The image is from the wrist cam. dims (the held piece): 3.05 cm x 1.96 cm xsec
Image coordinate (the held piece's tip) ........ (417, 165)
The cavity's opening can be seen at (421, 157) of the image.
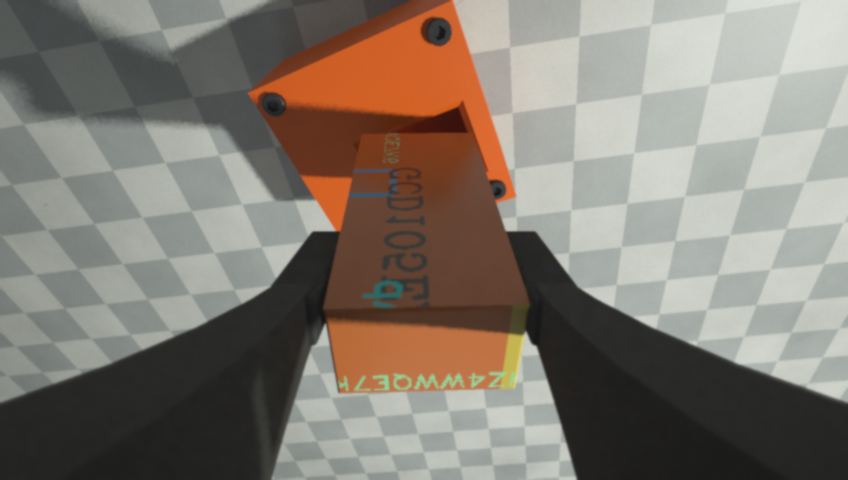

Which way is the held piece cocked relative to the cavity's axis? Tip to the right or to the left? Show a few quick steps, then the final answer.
Tip at (417, 165)
50 mm back along its center line: (423, 275)
If it were straight, that would be at (411, 279)
The difference has a component of 12.0 px to the right
At about 5.11 px/mm, that's 12.0 / 5.11 = 2.3 mm
Its back end leans asin(2.3 / 50) = 3° that way, so its tip points to the left
=> left
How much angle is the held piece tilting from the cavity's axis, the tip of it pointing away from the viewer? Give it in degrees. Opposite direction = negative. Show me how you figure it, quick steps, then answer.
Tip at (417, 165)
50 mm back along its center line: (423, 275)
If it were straight, that would be at (411, 279)
The difference has a component of 4.2 px toward the viewer
At about 3.89 px/mm, that's 4.2 / 3.89 = 1.1 mm
Its back end leans asin(1.1 / 50) = 1° that way, so its tip points away from the viewer
=> 1
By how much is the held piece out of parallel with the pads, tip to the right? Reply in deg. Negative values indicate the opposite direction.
-2
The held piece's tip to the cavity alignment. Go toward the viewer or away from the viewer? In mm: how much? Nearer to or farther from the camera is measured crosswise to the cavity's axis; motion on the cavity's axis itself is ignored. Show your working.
Tip at (417, 165), cavity at (421, 157)
Gap along the axis ≈ 9.8 mm
Pushed straight in, it lands at (418, 150)
Its miss has a component of 6.6 px toward the viewer
Scale that way ≈ 3.0 px/mm
Offset = 6.6 / 3.0 = 2.2 mm
=> away, 2.2 mm
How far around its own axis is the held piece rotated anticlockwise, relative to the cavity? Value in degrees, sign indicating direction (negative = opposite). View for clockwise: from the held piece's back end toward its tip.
-22
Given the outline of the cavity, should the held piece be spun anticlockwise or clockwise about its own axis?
anticlockwise
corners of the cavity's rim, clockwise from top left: (361, 146), (458, 108), (480, 168), (389, 200)
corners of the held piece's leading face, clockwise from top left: (363, 135), (470, 133), (466, 193), (368, 194)
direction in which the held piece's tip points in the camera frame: [-0.03, -0.57, 0.82]
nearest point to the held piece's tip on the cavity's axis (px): (421, 172)
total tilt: 3°
